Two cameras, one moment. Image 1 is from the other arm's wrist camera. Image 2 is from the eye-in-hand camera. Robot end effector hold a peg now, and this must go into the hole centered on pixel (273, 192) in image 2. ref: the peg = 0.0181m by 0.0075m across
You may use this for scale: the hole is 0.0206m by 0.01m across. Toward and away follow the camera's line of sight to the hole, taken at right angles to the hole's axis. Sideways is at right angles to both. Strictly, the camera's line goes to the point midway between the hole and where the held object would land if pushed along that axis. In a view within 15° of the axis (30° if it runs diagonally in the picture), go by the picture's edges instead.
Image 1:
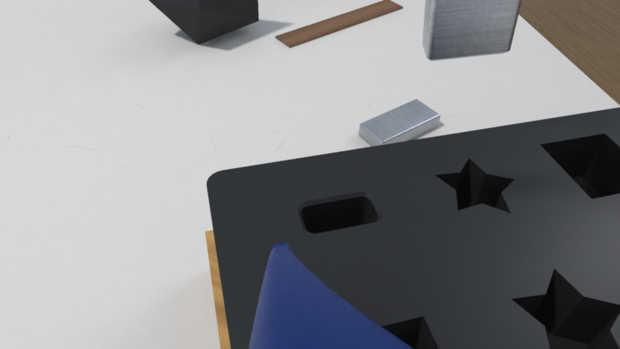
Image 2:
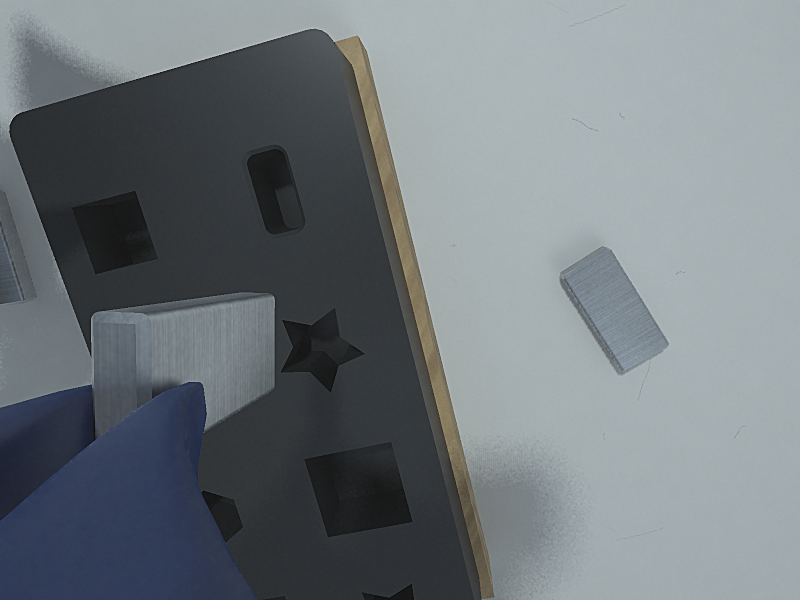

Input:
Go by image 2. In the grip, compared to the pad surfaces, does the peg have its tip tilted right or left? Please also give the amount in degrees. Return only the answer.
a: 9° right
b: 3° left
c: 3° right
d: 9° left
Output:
a
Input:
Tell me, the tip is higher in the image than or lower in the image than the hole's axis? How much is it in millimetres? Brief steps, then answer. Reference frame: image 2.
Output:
Tip at (257, 341), hole at (273, 192)
Gap along the axis ≈ 44.7 mm
Pushed straight in, it lands at (311, 292)
Its miss has a component of 106.7 px toward the bottom of the picture
Scale that way ≈ 3.95 px/mm
Offset = 106.7 / 3.95 = 27.0 mm
So: lower, 27.0 mm
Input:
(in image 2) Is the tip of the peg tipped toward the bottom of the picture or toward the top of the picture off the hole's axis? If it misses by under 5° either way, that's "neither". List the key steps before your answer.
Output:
Tip at (257, 341)
30 mm back along its center line: (166, 374)
If it were straight, that would be at (186, 406)
The difference has a component of 36.8 px toward the top of the picture
At about 7.53 px/mm, that's 36.8 / 7.53 = 4.9 mm
Its back end leans asin(4.9 / 30) = 9° that way, so its tip points toward the bottom of the picture
So: down
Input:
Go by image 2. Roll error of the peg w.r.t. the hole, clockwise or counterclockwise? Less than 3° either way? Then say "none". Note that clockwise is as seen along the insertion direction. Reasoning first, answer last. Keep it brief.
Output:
Across its tip, its midline runs from (257, 383) to (257, 298)
Matched to the hole, that would run from (267, 383) to (247, 299)
So it's rolled about 14° clockwise
So: clockwise
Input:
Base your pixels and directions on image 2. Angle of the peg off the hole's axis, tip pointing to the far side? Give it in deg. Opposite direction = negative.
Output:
-1
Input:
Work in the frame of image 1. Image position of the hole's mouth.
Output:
(339, 211)
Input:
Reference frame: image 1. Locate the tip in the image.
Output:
(464, 50)
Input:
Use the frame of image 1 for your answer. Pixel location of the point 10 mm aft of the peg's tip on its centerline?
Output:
(470, 9)
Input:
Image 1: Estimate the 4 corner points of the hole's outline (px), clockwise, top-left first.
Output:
(299, 205), (368, 192), (381, 218), (308, 232)
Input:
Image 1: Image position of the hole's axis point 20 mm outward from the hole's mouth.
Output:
(345, 157)
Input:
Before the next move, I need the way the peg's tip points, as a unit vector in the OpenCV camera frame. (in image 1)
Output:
[0.12, 0.65, 0.75]
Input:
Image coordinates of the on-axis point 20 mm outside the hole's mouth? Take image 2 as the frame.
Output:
(247, 195)
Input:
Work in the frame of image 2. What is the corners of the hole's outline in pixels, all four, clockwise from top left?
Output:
(243, 156), (281, 146), (303, 227), (266, 236)
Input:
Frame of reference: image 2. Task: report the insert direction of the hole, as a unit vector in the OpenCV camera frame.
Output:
[0.07, -0.21, 0.97]
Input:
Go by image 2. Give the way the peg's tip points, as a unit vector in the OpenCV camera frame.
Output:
[0.15, -0.07, 0.99]
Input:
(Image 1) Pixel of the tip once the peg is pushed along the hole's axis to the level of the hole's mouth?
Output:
(425, 189)
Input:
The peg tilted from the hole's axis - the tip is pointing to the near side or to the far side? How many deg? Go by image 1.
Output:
far side, 7°
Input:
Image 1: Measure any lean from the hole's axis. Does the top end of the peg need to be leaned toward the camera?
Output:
No
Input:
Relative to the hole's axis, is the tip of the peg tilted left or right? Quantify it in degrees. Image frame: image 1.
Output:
right, 6°
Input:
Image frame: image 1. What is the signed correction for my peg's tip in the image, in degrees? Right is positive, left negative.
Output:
-6°
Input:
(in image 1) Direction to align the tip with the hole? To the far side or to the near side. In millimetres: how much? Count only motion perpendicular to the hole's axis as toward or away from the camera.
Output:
near side, 15.1 mm
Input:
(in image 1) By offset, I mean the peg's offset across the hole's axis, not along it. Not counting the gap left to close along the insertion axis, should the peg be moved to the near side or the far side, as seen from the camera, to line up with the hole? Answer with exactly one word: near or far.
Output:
near
